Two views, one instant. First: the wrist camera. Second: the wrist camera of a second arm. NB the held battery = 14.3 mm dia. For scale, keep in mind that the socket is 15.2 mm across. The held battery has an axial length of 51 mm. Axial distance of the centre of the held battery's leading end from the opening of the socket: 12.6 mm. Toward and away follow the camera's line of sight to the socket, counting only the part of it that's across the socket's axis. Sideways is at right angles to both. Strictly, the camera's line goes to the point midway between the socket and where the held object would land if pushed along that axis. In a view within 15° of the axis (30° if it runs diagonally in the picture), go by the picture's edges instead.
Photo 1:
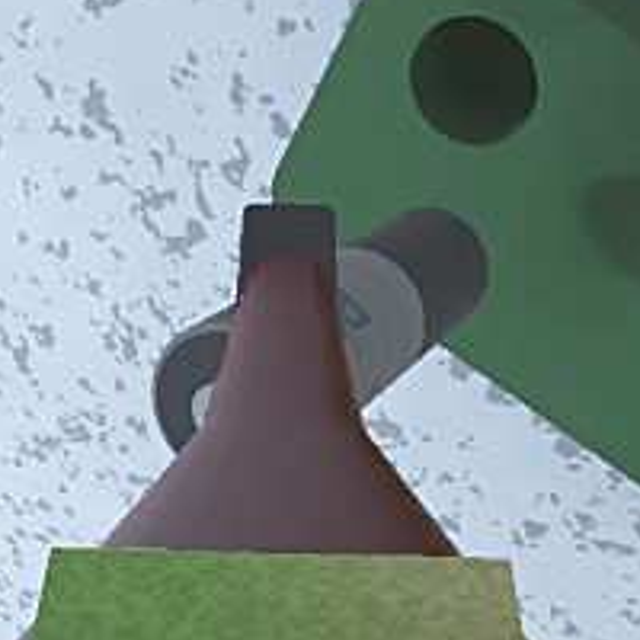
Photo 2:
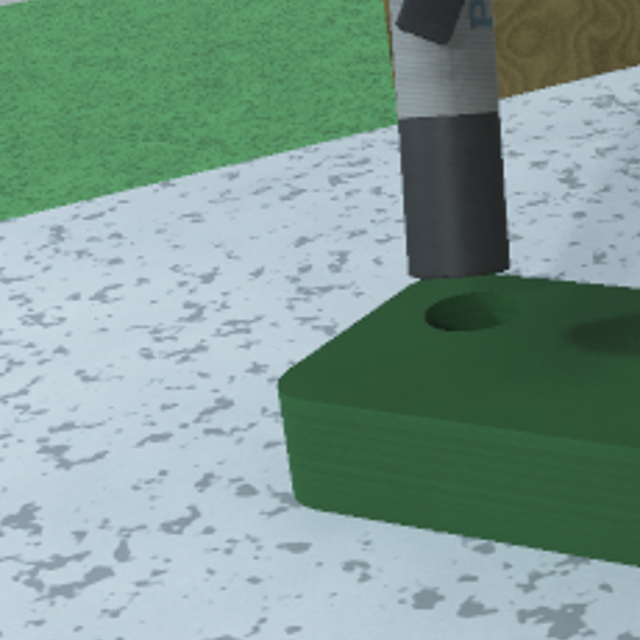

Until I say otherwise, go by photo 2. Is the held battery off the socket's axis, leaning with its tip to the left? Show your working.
Tip at (459, 274)
30 mm back along its center line: (444, 60)
If it were straight, that would be at (434, 68)
The difference has a component of 11.5 px to the right
At about 7.28 px/mm, that's 11.5 / 7.28 = 1.6 mm
Its rear end leans asin(1.6 / 30) = 3° that way, so its tip points to the left
=> yes
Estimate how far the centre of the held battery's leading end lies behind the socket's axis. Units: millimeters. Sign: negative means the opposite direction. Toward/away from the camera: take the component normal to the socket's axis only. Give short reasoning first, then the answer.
Photo 2: tip at (459, 274), socket at (474, 310)
Photo 1: tip at (428, 268), socket at (472, 83)
Let g be the gap along the axis, d the offset away from photo 2's camera, and s the offset to the right in photo 2
s ≈ -1.4 mm
In photo 2 it looks 5.3 mm out along the axis: 0.93 g + 0.37 d = 5.3
In photo 1 it looks 17.9 mm out along the axis: 0.49 g - 0.64 d - 0.59 s = 17.9
Solving: g = 12.5 mm, d = -17.1 mm
=> -17.1
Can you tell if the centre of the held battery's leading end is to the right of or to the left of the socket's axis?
left
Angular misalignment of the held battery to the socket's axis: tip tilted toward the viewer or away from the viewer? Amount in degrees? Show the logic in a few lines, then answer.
If it were straight, the held battery would be seen about 69° from end-on
It's seen about 86° from end-on
Its rear end leans 86 - 69 = 17° away from the viewer, so its tip points toward the viewer
=> 17° toward
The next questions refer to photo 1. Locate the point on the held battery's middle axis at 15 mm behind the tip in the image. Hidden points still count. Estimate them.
(382, 301)
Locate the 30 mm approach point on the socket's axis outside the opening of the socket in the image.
(363, 204)
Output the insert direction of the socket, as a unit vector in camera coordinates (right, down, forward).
[0.46, -0.59, 0.67]
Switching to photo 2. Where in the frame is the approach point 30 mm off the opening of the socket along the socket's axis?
(451, 120)
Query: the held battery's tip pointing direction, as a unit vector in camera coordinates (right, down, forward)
[0.07, 1.00, -0.02]
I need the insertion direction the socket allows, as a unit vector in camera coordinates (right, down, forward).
[0.09, 0.96, 0.27]
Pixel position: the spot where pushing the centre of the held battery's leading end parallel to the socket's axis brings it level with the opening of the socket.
(469, 357)
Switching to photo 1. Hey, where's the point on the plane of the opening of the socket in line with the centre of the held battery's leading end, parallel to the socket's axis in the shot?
(467, 217)
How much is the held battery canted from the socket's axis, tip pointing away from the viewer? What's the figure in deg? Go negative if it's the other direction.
15
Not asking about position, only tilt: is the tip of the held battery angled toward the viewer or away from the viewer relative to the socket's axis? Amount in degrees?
15° away
